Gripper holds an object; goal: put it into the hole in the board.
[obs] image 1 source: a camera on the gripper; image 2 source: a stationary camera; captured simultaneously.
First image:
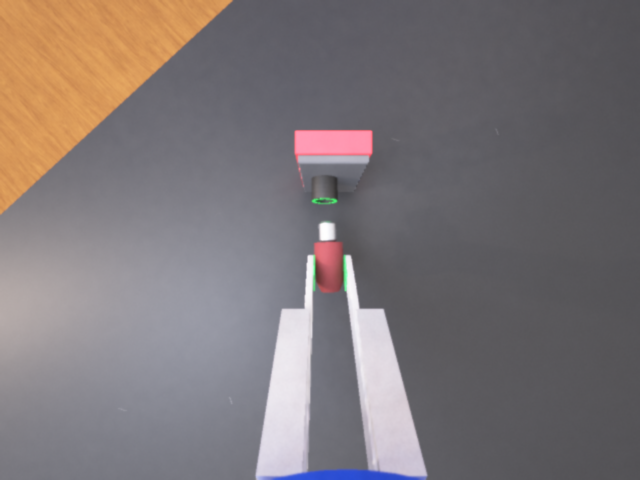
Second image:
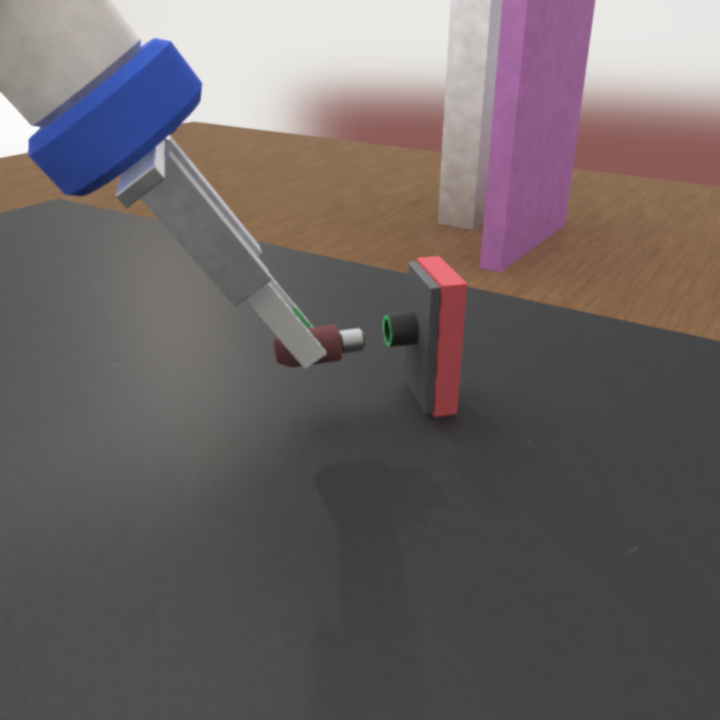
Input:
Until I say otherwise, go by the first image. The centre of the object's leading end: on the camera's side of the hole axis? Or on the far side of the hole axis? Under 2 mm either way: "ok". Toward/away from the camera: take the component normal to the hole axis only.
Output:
Far side
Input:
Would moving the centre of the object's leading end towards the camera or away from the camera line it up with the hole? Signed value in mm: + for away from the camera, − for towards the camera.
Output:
-2.8
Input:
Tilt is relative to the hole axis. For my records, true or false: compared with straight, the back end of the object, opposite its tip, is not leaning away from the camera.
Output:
False
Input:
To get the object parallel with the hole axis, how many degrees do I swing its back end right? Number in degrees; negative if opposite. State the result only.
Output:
-2
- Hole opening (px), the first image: (324, 201)
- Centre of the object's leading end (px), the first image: (327, 221)
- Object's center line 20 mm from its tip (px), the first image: (328, 251)
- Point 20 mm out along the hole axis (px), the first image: (324, 231)
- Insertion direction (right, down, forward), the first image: [0.00, -1.00, 0.06]
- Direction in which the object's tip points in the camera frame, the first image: [-0.04, -1.00, 0.03]
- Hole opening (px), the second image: (387, 330)
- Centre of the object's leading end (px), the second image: (363, 339)
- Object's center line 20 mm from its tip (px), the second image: (326, 344)
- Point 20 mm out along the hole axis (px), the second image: (350, 334)
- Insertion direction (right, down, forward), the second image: [0.97, -0.09, 0.21]
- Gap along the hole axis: 13.3 mm
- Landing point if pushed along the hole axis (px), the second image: (388, 336)
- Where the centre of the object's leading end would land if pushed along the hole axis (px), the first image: (327, 201)
